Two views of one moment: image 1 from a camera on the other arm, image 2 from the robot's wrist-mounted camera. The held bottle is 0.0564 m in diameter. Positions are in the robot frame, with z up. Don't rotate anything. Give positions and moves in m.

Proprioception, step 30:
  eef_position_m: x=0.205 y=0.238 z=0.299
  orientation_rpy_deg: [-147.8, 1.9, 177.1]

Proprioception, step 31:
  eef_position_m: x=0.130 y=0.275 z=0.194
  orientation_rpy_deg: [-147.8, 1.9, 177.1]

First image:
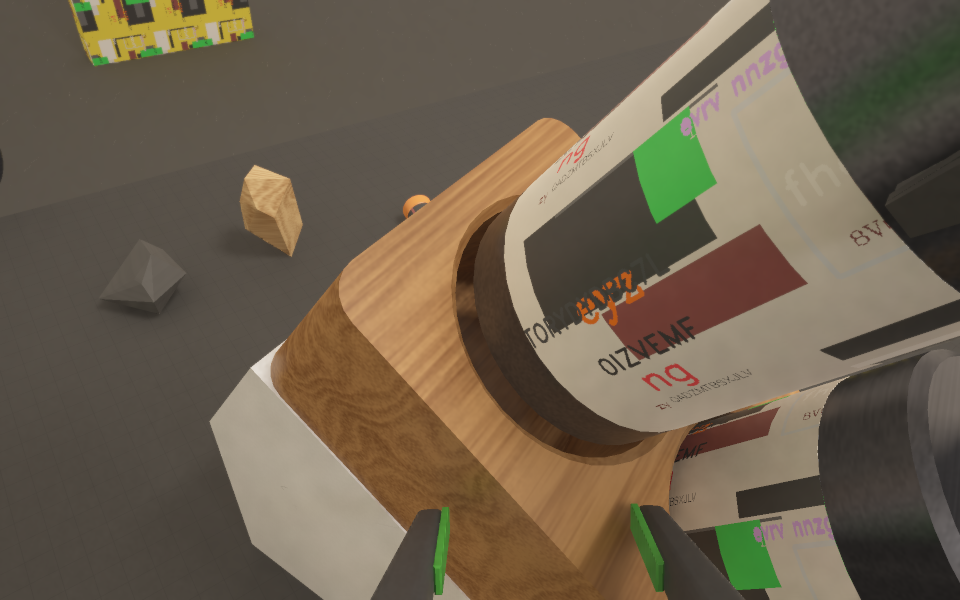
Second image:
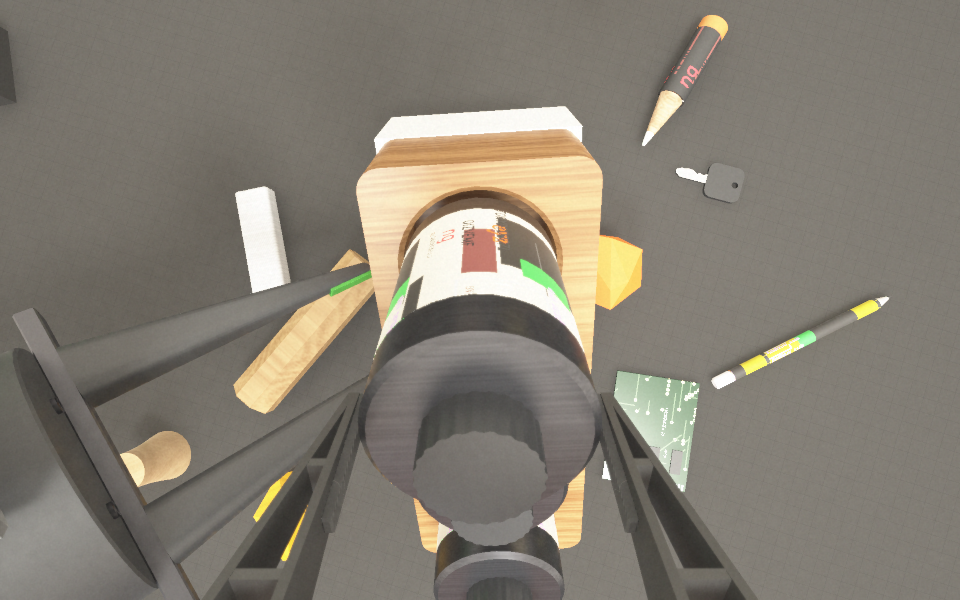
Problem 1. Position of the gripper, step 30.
x=0.205 y=0.238 z=0.299
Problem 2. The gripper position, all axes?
x=0.130 y=0.275 z=0.194
